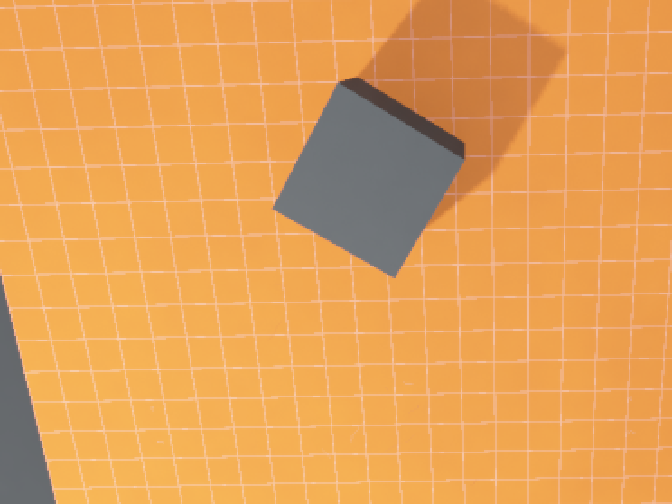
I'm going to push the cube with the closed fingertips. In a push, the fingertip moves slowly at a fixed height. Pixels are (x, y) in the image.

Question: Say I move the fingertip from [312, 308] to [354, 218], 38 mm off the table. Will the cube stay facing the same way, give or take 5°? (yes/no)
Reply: yes

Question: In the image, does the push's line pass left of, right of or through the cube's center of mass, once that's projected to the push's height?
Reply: Through it
